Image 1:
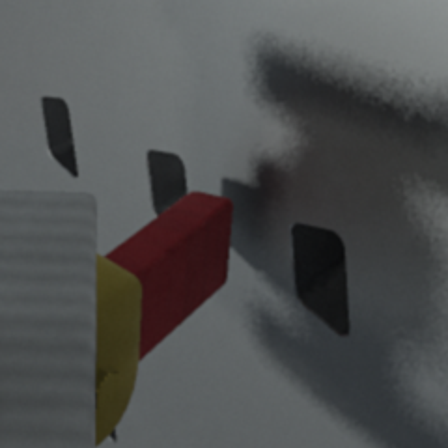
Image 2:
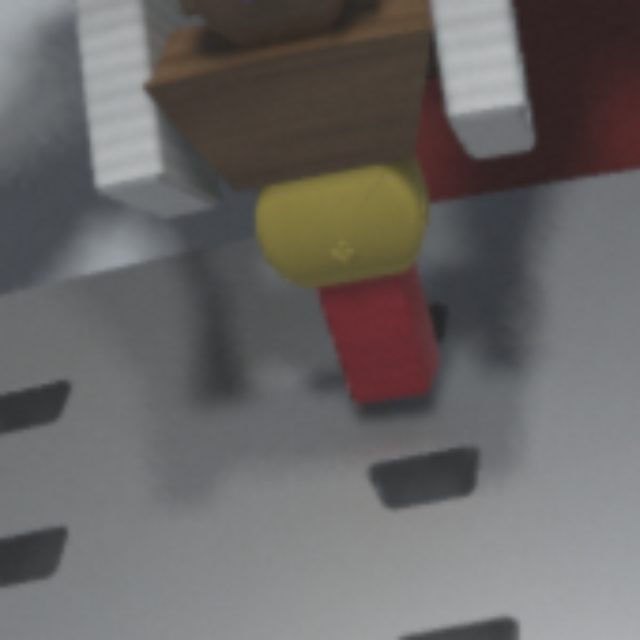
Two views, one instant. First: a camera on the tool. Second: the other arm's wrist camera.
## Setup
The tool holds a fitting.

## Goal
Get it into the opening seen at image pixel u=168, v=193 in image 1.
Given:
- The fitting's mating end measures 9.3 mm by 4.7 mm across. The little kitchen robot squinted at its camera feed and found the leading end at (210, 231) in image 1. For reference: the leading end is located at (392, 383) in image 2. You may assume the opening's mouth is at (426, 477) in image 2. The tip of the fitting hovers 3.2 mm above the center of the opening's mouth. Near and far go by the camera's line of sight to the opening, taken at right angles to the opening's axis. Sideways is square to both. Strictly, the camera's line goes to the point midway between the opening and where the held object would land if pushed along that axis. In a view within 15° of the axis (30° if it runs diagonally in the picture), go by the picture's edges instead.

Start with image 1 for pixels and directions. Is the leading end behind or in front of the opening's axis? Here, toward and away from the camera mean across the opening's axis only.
in front

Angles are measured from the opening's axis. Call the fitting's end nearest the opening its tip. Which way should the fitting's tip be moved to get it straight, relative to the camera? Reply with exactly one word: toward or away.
toward

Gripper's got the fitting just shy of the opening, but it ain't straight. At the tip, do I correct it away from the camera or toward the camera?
Toward

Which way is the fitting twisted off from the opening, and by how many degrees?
Clockwise, 7°

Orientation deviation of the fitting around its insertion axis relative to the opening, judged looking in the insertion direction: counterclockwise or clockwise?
clockwise

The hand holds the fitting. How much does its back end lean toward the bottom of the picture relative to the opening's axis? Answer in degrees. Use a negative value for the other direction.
3

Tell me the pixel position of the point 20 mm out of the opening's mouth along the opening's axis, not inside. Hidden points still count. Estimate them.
(10, 290)

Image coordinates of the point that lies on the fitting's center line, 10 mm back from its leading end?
(143, 285)

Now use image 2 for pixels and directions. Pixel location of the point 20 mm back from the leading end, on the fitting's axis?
(340, 205)

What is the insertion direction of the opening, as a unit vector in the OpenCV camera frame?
[0.07, 0.54, 0.84]

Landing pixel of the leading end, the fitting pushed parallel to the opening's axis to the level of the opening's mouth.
(396, 405)

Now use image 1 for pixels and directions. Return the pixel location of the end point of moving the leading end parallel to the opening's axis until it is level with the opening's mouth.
(233, 215)
